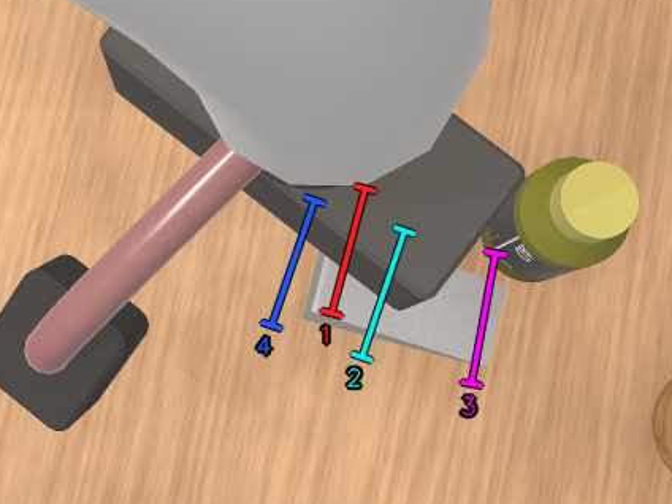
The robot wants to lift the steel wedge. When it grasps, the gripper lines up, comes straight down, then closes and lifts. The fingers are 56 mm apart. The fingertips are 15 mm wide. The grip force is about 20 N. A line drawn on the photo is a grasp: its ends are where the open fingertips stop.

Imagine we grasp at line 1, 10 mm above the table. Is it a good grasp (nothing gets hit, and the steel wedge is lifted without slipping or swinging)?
No.
